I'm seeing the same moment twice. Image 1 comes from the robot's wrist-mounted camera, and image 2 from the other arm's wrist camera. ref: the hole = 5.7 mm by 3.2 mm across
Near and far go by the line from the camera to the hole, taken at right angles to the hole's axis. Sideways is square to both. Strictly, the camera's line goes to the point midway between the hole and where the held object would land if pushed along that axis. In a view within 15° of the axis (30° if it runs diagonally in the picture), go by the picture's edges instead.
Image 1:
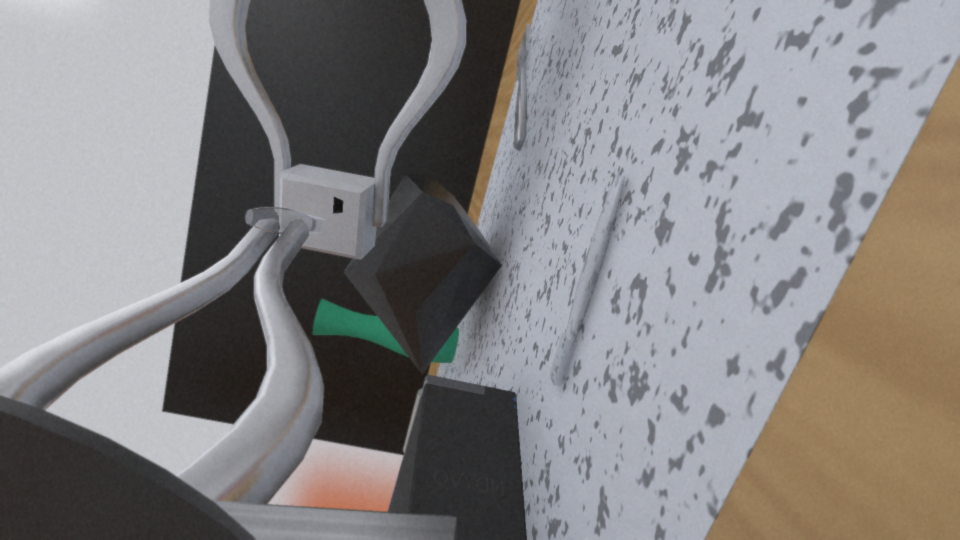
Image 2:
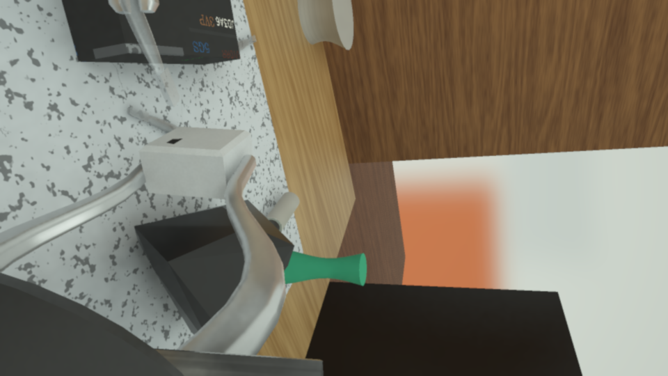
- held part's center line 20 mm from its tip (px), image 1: (297, 222)
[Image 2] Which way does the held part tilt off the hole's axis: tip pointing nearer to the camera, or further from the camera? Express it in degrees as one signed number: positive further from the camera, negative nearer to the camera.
15
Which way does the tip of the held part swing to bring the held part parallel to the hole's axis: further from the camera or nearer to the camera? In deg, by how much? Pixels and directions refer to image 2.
15° nearer
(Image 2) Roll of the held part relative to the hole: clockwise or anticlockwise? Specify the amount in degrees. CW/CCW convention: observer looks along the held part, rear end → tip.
1° anticlockwise
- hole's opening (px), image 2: (173, 141)
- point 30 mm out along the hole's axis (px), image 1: (295, 233)
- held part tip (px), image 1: (322, 225)
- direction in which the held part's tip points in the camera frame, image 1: [0.03, -0.04, 1.00]
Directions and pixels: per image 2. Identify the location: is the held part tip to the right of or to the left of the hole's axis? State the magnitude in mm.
2 mm right
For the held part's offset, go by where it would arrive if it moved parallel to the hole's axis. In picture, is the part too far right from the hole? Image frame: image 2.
Yes
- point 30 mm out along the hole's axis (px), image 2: (155, 41)
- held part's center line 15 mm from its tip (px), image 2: (154, 58)
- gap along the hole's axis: 11 mm
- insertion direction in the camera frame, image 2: [-0.01, 0.90, 0.43]
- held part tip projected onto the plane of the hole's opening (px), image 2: (180, 137)
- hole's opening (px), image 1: (338, 205)
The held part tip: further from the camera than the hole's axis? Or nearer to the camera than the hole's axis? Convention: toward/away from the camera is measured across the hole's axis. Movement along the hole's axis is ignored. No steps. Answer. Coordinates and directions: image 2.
further
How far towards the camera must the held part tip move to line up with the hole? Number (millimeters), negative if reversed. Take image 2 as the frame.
3
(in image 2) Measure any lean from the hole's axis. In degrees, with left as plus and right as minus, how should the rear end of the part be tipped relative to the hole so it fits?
-12°
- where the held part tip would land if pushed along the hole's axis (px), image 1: (336, 216)
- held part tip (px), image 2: (174, 103)
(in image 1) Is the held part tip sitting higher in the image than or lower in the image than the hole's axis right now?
lower
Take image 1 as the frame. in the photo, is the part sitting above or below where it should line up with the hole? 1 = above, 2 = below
2
